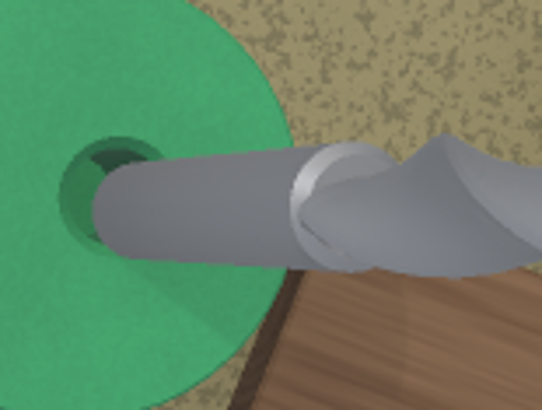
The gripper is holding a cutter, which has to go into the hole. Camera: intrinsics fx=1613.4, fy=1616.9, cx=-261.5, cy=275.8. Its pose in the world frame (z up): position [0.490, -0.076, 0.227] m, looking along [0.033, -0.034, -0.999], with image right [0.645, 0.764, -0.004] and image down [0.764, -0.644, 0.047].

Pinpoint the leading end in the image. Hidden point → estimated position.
(135, 211)
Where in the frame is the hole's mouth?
(118, 197)
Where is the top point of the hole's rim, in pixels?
(119, 147)
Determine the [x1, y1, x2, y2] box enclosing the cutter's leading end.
[98, 172, 172, 249]
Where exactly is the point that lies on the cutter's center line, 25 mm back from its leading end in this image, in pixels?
(224, 209)
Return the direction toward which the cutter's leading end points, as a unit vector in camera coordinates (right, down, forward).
[-0.13, -0.03, 0.99]
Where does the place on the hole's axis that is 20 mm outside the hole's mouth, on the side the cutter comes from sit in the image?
(161, 196)
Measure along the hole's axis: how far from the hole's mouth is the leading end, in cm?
Can't tell exactly when looking along the axis: about 0.00 to 0.60 cm. A look from the side would settle it.
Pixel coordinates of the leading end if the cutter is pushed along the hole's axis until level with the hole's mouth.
(133, 211)
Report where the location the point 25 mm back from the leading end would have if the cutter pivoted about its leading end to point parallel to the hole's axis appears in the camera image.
(193, 212)
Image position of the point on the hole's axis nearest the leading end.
(120, 197)
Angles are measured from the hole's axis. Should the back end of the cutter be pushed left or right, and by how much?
Left, 7°
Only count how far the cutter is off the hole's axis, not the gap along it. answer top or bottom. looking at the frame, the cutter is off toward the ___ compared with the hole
bottom
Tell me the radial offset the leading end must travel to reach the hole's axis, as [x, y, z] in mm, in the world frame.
[-2.4, -0.3, 0.0]
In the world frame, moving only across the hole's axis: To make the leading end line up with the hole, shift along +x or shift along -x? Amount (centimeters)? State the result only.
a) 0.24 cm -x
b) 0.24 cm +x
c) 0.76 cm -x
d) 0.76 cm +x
a
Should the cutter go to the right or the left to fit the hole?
It should go to the left.
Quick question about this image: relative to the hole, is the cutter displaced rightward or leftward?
It's displaced rightward.
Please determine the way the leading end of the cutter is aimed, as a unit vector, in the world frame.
[-0.07, -0.11, -0.99]
